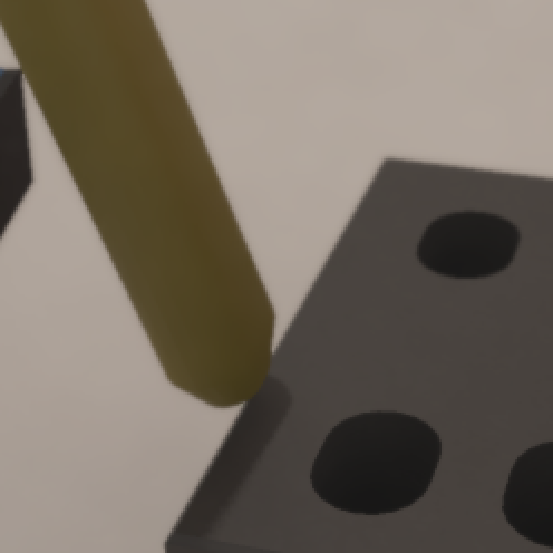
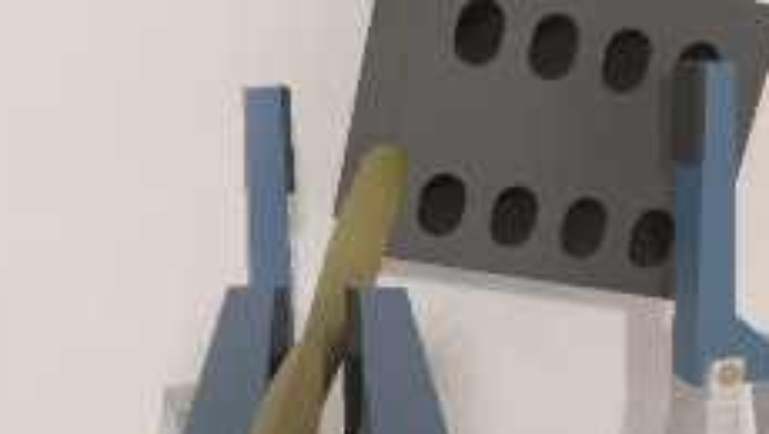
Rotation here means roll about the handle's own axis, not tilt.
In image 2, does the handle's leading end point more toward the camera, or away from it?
away

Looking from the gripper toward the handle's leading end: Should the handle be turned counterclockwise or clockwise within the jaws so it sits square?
counterclockwise

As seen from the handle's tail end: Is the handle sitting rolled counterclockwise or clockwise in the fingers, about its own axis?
clockwise

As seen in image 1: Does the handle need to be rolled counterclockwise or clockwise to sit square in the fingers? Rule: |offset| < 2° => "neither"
counterclockwise
